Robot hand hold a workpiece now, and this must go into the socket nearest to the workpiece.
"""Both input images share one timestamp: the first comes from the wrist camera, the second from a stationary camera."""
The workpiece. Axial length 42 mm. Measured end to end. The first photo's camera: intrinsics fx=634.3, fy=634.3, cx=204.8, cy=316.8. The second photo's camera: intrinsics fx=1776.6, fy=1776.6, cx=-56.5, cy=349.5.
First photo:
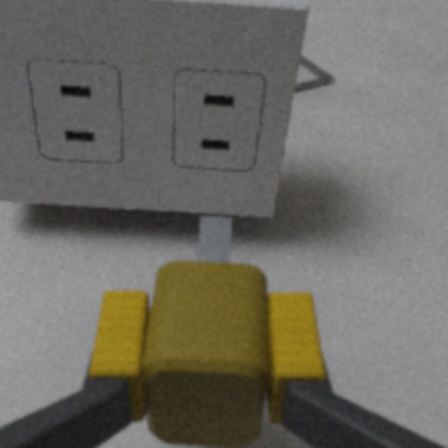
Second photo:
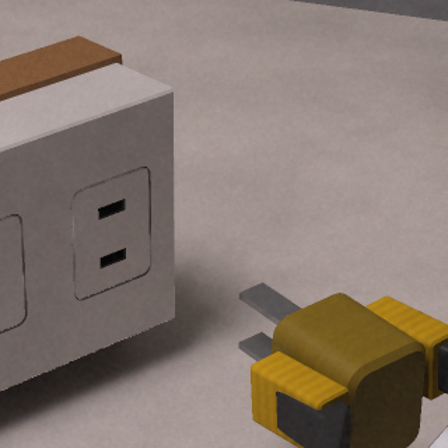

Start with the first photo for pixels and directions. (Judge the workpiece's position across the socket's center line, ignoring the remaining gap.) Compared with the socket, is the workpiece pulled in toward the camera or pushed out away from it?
Pushed out
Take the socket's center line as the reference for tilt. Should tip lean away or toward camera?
away
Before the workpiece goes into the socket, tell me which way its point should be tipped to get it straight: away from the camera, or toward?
Away
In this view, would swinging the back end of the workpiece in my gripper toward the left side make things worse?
Yes
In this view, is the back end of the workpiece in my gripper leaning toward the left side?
Yes
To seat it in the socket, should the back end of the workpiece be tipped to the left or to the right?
right
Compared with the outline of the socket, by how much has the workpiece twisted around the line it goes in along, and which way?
Anticlockwise, 3°.
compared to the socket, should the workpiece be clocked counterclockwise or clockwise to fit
clockwise
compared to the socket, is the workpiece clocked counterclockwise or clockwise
counterclockwise
